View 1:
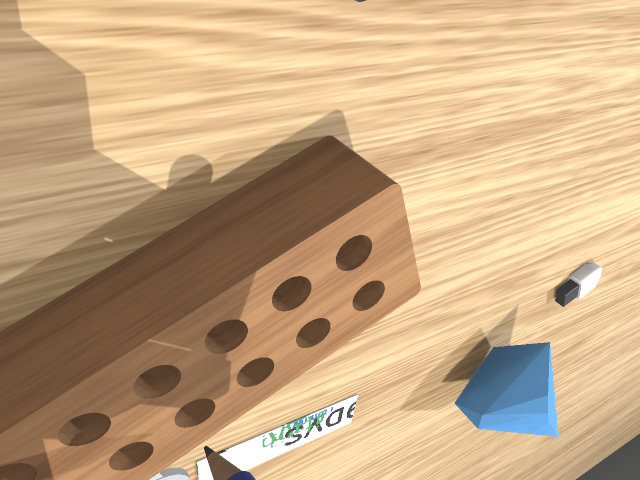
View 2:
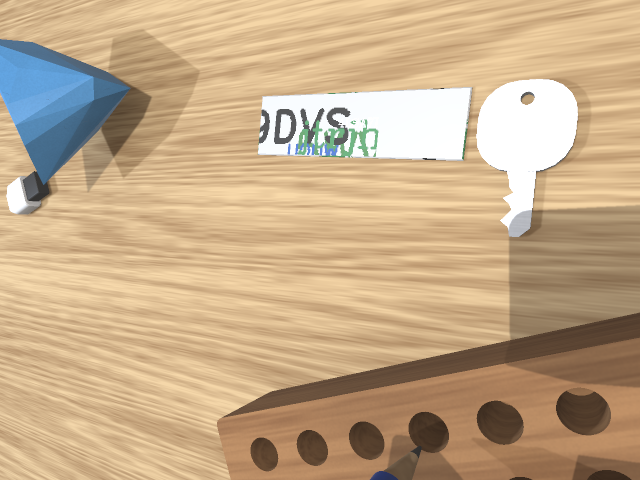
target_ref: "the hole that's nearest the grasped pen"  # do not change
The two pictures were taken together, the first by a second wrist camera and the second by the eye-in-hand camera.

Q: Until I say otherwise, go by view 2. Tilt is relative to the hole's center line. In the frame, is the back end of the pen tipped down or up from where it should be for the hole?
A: down
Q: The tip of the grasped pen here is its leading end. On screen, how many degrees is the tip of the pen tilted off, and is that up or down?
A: 14.6°, up
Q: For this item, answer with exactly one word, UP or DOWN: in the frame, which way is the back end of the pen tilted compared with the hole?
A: DOWN
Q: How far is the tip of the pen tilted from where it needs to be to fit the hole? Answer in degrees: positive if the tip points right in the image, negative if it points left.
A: +9.9°
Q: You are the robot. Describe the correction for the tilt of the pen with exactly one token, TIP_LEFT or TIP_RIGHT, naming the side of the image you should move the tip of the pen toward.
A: TIP_LEFT
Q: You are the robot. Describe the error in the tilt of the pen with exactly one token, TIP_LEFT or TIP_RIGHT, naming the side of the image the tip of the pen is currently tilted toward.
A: TIP_RIGHT
